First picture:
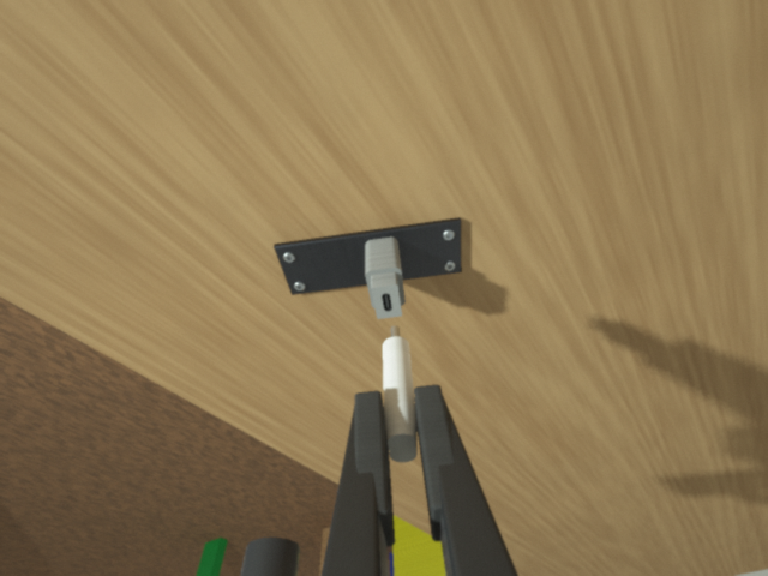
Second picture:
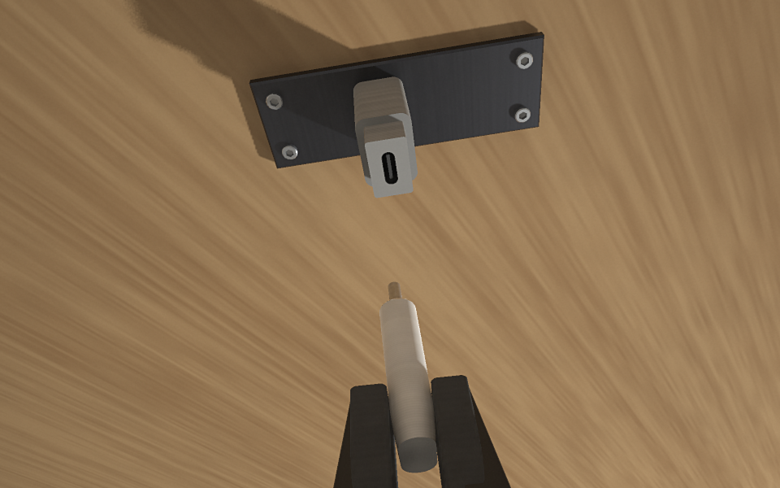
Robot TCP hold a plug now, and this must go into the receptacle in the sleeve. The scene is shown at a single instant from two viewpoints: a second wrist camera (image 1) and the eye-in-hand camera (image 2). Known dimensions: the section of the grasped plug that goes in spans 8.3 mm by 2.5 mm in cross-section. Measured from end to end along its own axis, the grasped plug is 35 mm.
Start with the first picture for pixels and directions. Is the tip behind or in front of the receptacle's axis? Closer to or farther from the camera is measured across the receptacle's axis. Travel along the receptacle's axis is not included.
In front
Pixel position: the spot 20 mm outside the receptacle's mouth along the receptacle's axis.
(389, 341)
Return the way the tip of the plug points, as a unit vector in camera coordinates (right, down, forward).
[-0.02, -0.61, 0.80]
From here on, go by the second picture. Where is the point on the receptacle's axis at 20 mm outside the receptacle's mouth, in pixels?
(397, 219)
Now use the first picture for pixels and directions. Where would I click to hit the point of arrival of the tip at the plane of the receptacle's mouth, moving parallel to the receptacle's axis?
(390, 275)
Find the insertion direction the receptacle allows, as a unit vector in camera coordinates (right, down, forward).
[-0.04, -0.62, 0.78]
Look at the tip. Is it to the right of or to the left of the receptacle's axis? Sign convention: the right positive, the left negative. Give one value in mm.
2
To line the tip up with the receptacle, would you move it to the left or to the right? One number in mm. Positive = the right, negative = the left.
-2
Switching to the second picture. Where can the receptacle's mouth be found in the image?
(389, 168)
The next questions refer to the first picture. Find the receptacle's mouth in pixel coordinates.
(387, 302)
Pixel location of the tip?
(395, 335)
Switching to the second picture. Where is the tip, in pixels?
(394, 294)
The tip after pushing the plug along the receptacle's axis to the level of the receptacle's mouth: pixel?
(385, 211)
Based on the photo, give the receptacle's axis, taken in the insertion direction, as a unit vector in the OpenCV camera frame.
[-0.08, -0.64, 0.77]
